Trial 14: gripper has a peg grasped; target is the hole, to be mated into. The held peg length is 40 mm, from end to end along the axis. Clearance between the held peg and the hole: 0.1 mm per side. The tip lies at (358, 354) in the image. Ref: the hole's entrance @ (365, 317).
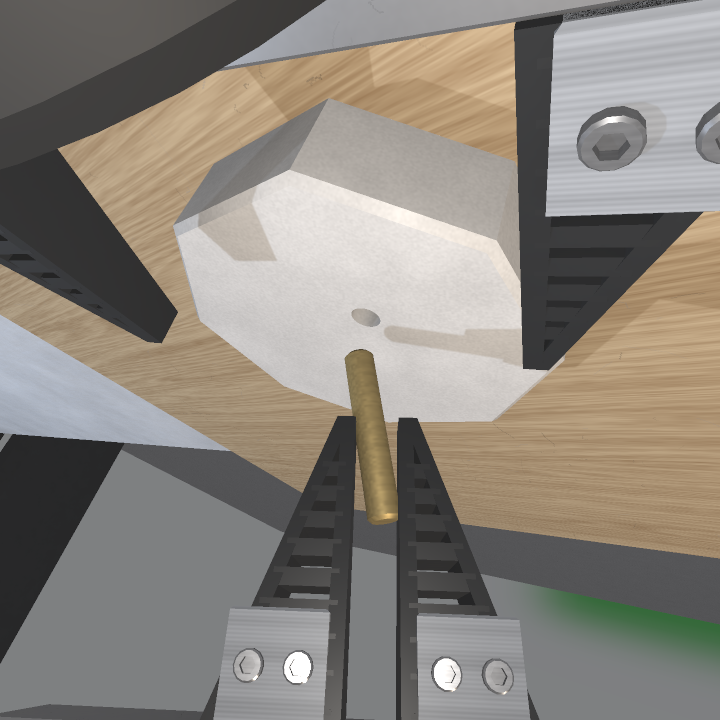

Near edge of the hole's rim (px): (368, 309)
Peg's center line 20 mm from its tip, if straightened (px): (332, 428)
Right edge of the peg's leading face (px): (369, 354)
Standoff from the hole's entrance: 7.1 mm

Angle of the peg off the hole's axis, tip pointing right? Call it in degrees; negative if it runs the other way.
-25

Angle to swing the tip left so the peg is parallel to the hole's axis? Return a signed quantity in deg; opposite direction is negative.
-25
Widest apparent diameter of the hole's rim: 30 px
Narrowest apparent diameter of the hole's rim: 16 px
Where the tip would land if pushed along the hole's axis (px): (366, 331)

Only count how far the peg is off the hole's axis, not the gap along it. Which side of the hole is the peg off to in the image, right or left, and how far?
Right, 1.4 mm

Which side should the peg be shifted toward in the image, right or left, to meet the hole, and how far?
Left, 1.4 mm

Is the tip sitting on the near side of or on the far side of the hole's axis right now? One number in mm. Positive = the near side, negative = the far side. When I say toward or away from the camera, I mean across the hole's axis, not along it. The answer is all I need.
-5.8
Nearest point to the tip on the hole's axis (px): (357, 341)
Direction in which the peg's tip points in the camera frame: [-0.14, -0.87, 0.48]
